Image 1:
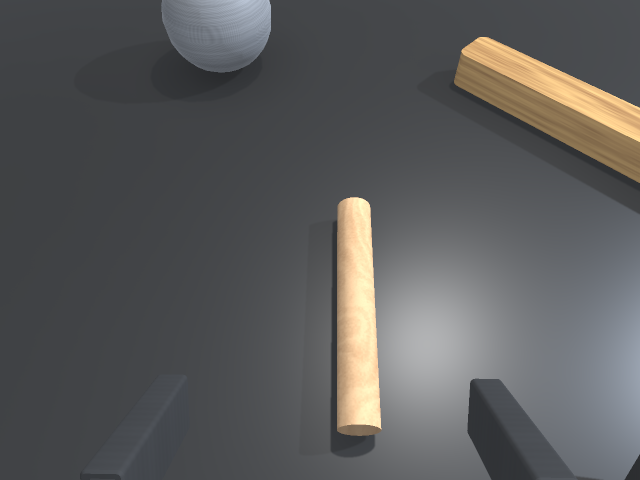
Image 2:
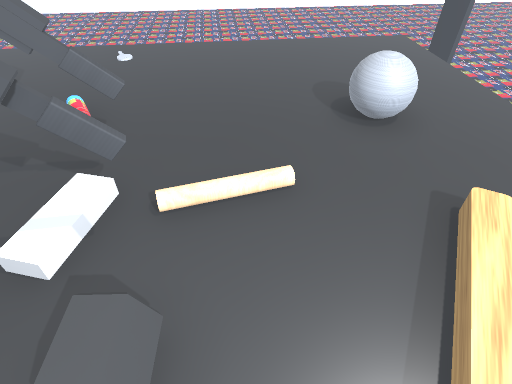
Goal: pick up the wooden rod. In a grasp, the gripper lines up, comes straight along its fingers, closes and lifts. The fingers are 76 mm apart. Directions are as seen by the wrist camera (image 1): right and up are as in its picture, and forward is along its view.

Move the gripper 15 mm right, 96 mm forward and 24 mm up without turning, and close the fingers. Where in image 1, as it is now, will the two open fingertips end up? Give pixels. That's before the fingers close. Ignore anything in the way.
(276, 282) and (436, 284)

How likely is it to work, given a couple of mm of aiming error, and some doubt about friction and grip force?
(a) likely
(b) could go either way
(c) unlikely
a
